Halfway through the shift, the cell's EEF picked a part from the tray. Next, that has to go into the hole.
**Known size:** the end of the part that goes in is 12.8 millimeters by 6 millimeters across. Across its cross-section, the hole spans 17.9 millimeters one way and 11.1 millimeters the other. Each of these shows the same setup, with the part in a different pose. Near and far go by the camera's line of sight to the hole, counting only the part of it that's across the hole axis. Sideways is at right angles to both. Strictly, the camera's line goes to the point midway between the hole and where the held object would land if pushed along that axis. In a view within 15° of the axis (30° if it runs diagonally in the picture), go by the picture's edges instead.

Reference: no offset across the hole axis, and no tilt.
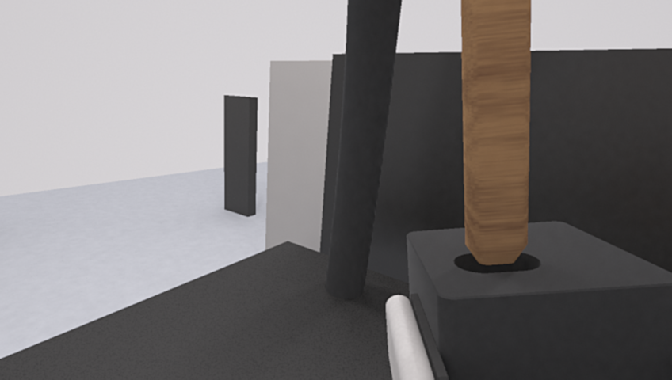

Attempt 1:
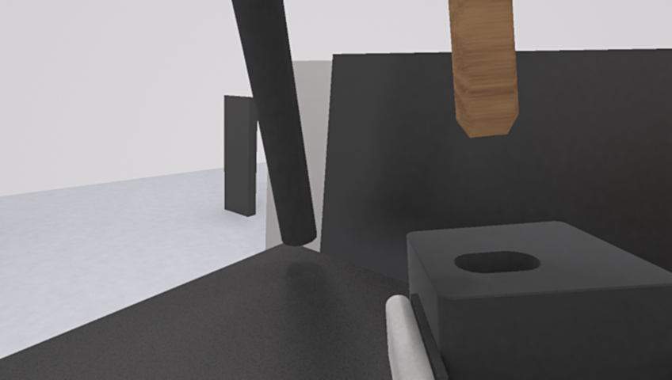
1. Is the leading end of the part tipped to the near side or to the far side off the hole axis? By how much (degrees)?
near side, 5.7°
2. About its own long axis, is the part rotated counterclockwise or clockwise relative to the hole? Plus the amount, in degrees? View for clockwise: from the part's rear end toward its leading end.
counterclockwise, 3.1°
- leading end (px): (488, 135)
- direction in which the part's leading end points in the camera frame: [0.10, 0.99, 0.08]

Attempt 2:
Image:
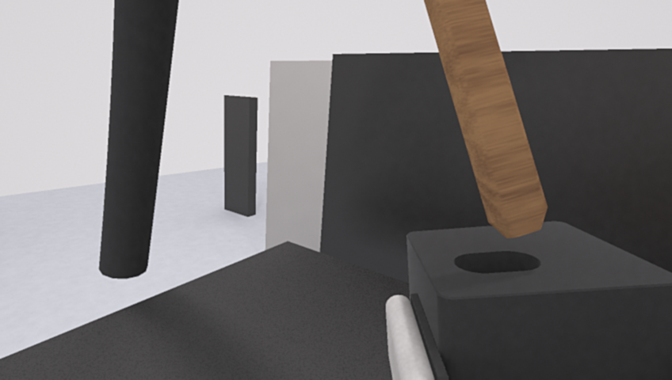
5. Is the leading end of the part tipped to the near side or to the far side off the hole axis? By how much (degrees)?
near side, 6.9°
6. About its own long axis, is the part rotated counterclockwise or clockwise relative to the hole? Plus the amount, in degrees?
counterclockwise, 13.3°
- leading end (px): (523, 233)
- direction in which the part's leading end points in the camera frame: [0.27, 0.96, -0.03]

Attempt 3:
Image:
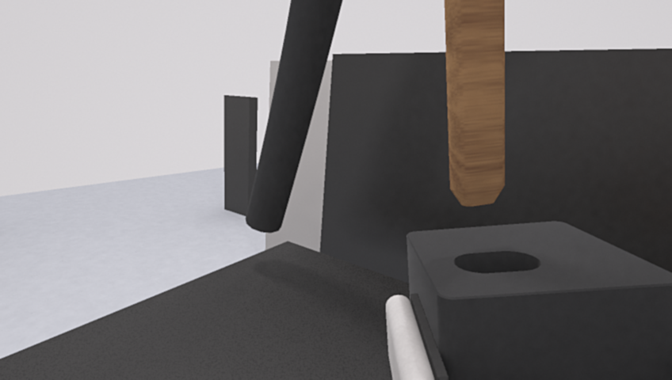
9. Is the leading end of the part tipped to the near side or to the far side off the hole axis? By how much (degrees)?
far side, 0.3°
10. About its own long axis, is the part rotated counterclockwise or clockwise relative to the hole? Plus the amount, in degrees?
counterclockwise, 11.8°
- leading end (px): (477, 203)
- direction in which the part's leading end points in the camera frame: [0.09, 0.98, 0.19]

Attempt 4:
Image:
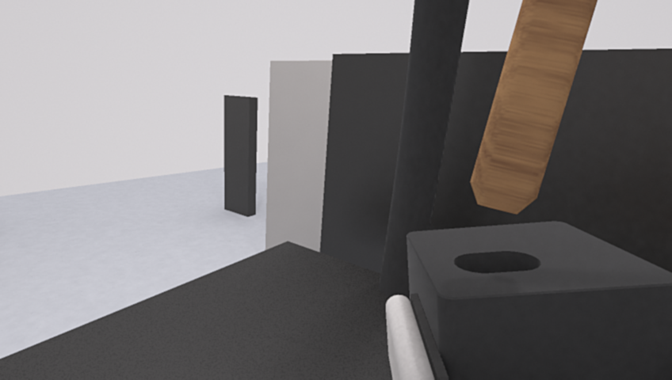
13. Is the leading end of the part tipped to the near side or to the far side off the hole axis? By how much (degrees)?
near side, 12.2°
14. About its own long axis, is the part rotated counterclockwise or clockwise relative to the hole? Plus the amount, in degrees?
clockwise, 7.2°
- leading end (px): (497, 208)
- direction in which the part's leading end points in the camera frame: [-0.24, 0.97, 0.10]

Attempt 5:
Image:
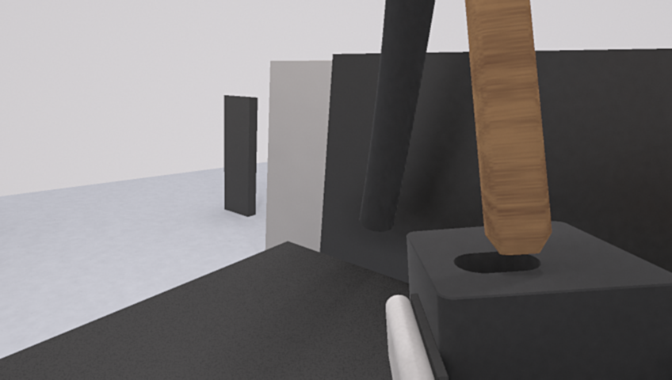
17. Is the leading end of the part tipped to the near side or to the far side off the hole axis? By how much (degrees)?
near side, 12.4°
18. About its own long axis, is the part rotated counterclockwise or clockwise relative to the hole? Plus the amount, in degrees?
clockwise, 3.8°
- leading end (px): (519, 252)
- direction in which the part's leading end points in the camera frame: [0.07, 1.00, -0.04]

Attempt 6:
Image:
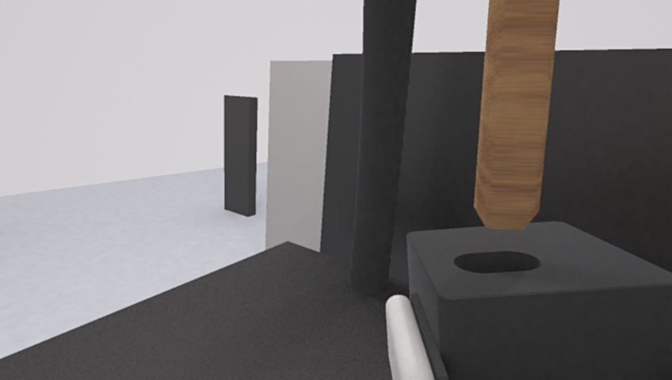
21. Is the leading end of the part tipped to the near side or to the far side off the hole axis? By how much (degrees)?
near side, 5.2°
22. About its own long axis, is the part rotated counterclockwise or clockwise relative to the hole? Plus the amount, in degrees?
clockwise, 1.7°
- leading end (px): (504, 227)
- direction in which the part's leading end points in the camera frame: [-0.02, 0.99, 0.14]

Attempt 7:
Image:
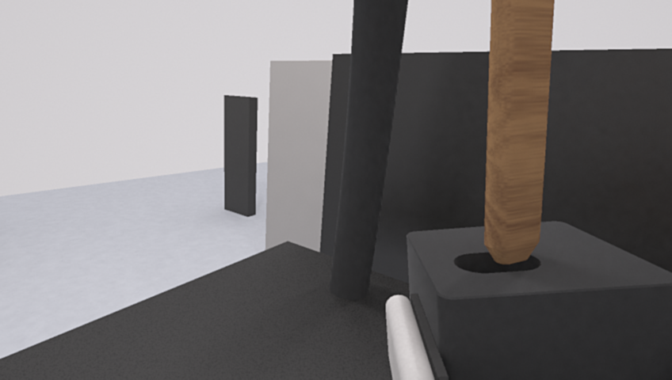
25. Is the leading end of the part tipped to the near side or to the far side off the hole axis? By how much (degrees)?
0.0°
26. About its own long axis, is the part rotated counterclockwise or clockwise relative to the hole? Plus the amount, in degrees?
counterclockwise, 21.4°
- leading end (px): (510, 259)
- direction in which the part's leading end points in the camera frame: [0.06, 0.98, 0.20]
